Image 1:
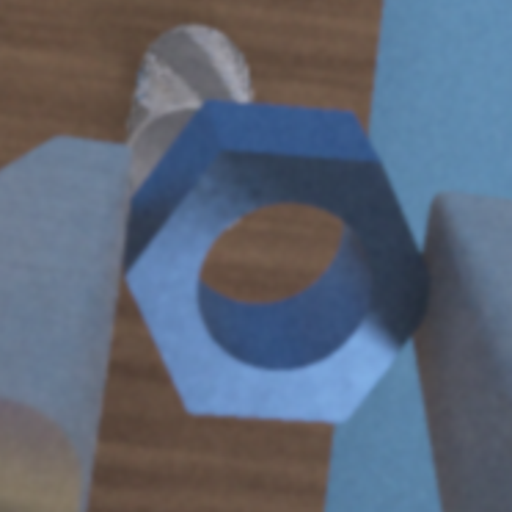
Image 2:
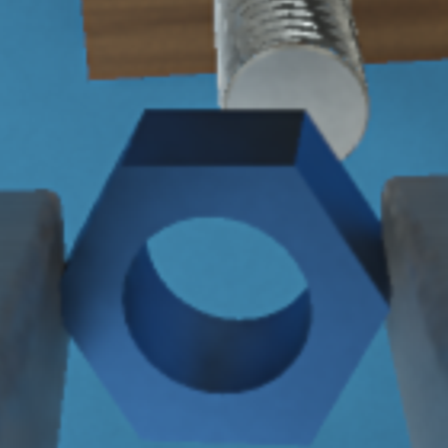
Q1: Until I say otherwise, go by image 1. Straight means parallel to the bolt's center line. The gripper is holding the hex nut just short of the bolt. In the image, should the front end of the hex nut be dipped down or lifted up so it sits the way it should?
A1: down
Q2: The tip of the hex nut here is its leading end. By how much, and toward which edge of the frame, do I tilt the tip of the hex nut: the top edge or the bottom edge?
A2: 8° toward the bottom edge
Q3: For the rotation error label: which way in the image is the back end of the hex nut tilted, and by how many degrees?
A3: Right, 7°
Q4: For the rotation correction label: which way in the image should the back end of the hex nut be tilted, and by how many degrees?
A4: Left, 7°
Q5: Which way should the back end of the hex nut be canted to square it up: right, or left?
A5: It should be canted left.
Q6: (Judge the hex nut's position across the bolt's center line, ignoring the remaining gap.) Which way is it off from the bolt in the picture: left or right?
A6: Right
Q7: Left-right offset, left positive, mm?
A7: -4.6 mm
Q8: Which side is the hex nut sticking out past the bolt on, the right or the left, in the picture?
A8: right
